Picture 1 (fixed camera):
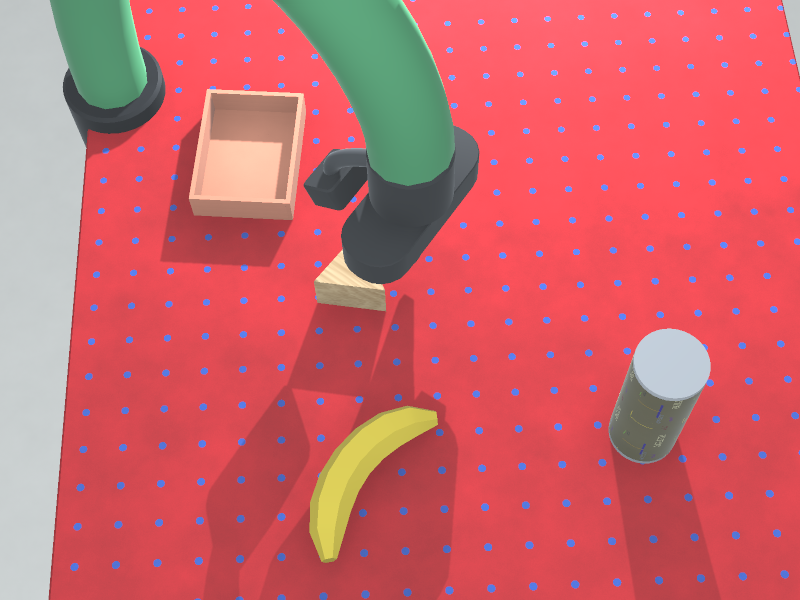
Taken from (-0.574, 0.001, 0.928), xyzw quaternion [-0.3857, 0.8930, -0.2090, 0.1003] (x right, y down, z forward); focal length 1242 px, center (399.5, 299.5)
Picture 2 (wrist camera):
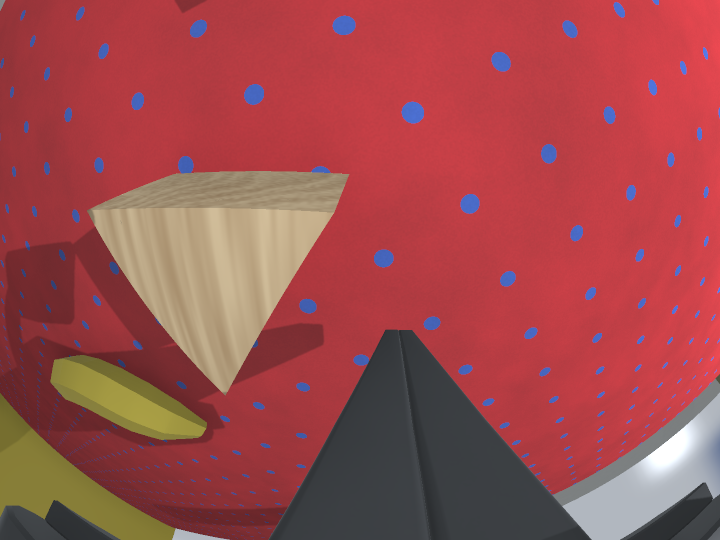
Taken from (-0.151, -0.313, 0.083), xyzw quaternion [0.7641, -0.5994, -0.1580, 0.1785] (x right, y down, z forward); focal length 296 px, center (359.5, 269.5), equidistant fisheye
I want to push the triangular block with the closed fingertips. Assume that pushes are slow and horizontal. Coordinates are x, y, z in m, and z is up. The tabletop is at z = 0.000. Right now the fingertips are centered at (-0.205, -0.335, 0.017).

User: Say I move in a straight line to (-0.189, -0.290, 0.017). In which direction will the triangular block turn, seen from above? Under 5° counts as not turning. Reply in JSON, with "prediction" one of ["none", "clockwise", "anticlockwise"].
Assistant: {"prediction": "none"}

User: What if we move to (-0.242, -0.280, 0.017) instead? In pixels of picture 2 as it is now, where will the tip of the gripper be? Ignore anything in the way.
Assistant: (222, 377)

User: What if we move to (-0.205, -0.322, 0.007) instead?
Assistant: (355, 311)

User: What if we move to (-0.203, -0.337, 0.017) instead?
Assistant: (407, 336)
